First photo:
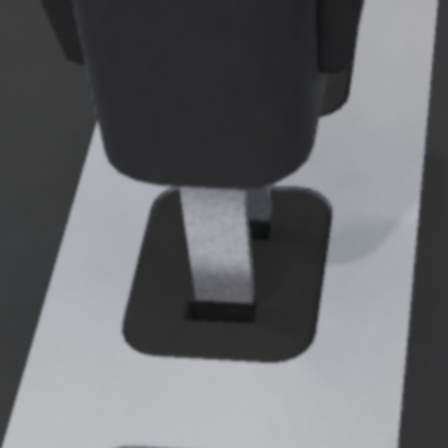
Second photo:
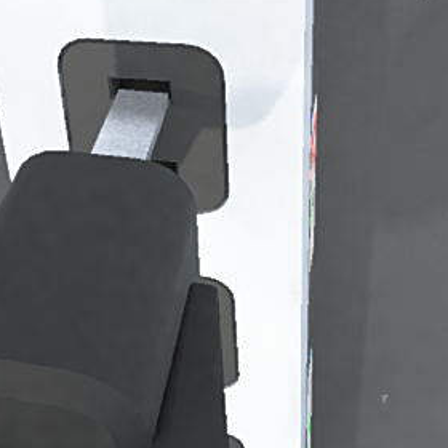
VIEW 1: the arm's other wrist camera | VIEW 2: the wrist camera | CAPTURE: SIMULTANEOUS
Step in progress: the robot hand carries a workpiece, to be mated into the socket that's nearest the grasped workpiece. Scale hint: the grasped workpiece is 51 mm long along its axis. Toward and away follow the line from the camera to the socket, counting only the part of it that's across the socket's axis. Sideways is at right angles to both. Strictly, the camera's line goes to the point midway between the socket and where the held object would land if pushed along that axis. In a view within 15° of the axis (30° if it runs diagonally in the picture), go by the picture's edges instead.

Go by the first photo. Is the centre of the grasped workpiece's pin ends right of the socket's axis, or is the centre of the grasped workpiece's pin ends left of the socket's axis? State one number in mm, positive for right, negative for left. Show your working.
Tip at (234, 256), socket at (229, 267)
Gap along the axis ≈ 1.5 mm
Pushed straight in, it lands at (235, 266)
Its miss has a component of 6.4 px right
Scale that way ≈ 8.76 px/mm
Offset = 6.4 / 8.76 = 0.7 mm
So: 0.7

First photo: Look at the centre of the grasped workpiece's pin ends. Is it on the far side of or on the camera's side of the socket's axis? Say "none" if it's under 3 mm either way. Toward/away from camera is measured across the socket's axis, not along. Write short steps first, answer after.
The first photo: tip at (234, 256), socket at (229, 267)
The second photo: tip at (147, 136), socket at (144, 131)
Let g be the gap along the axis, d the offset away from the first photo's camera, and s the offset to the right in the first photo
s ≈ 0.7 mm
In the first photo it looks 1.2 mm out along the axis: 0.71 g + 0.7 d = 1.2
In the second photo it looks 0.5 mm out along the axis: 0.61 g - 0.66 d - 0.43 s = 0.5
Solving: g = 1.5 mm, d = 0.2 mm
So: none

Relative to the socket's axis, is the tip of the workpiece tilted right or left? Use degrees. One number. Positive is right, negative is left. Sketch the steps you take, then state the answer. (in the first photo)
Tip at (234, 256)
30 mm back along its center line: (210, 7)
If it were straight, that would be at (210, 7)
The difference has a component of 0.0 px right
At about 11.18 px/mm, that's 0.0 / 11.18 = 0.0 mm
Its rear end leans asin(0.0 / 30) = 0° that way
So: 0

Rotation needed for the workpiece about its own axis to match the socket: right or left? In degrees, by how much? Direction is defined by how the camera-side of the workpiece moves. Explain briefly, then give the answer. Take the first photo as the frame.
Across its tip, its midline runs from (207, 255) to (262, 258)
Matched to the socket, that would run from (207, 255) to (262, 257)
So it's rolled about 1° left
So: 1° right

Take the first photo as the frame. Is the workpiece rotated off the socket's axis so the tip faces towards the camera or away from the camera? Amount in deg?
0°
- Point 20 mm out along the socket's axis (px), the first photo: (213, 118)
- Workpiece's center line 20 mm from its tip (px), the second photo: (111, 238)
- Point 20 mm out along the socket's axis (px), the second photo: (108, 231)
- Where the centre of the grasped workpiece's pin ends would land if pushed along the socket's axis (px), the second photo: (149, 129)
